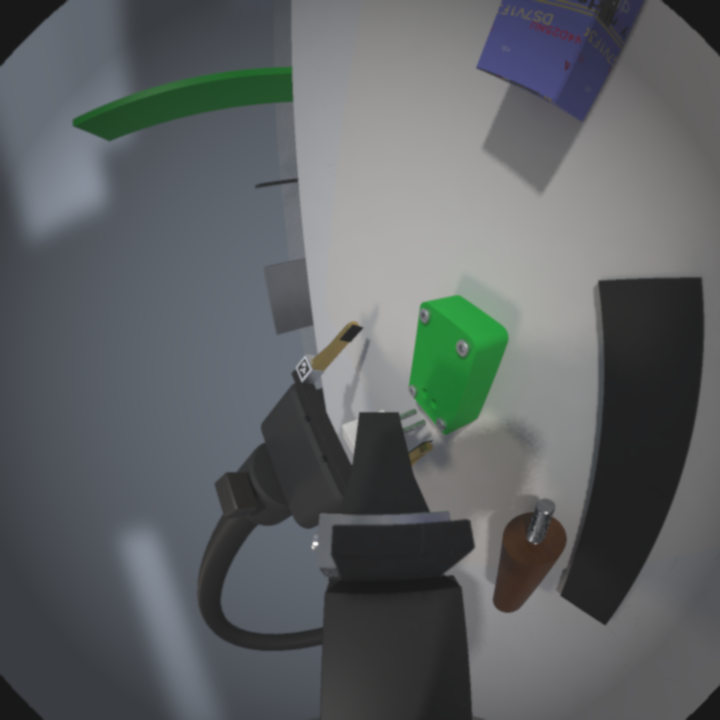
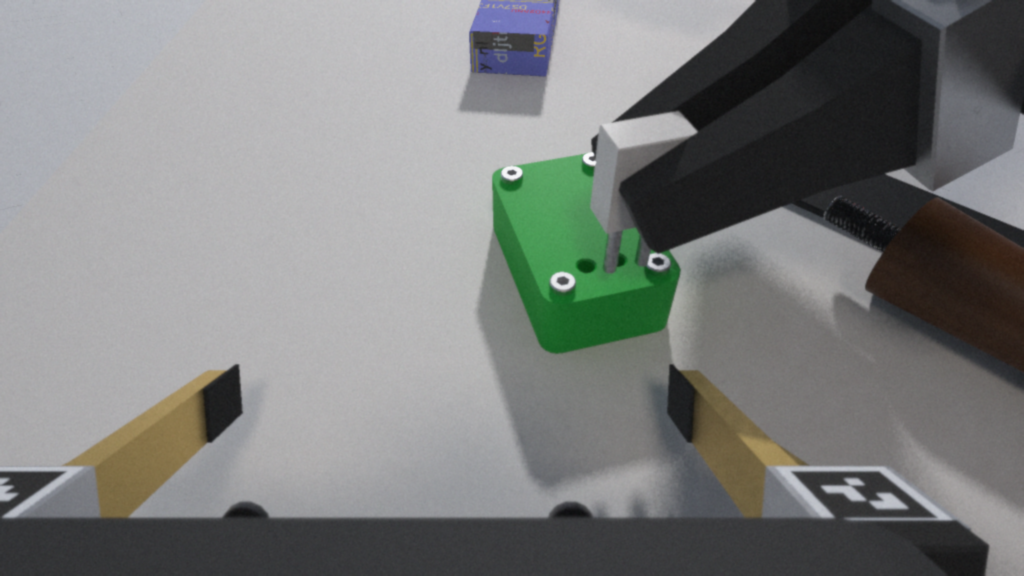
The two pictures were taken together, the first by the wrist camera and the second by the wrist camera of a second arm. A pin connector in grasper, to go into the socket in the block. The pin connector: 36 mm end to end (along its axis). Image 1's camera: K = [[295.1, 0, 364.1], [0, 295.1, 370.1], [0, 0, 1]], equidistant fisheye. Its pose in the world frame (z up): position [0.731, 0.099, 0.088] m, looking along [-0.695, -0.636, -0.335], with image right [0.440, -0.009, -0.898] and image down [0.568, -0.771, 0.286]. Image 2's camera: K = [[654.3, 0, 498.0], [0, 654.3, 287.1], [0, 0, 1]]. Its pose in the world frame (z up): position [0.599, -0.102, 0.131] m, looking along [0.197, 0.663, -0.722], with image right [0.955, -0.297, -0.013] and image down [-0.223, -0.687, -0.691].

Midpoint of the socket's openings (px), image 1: x=429, y=398
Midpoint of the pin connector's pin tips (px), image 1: x=419, y=416
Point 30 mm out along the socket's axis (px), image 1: x=373, y=420
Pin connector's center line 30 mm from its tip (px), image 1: x=363, y=439
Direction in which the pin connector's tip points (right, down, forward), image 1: [0.90, -0.29, 0.33]
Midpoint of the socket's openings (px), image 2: x=601, y=262
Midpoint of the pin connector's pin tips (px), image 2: x=625, y=265
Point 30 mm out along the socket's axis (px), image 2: x=615, y=161
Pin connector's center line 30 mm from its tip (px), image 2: x=644, y=157
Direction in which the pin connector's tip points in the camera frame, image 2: [0.01, 0.69, 0.72]
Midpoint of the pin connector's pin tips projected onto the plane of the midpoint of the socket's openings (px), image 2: x=622, y=282
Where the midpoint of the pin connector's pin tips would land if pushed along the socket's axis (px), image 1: x=429, y=412
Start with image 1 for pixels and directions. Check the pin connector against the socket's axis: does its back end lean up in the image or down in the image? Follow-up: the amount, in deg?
0°
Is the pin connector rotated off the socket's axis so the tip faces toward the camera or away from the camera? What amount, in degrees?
0°
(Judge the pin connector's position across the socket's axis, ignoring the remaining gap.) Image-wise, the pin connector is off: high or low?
Low
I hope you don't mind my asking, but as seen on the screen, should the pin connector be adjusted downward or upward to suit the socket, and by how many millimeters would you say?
Upward, 6.2 mm
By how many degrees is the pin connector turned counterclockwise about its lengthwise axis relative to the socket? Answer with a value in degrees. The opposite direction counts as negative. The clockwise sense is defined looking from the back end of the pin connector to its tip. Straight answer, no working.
+1
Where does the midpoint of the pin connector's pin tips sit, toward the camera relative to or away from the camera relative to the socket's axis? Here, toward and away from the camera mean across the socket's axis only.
Away
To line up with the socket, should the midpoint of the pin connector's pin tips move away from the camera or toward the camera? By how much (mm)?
Toward, 5.2 mm
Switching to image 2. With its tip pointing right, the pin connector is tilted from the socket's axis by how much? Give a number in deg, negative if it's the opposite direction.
0
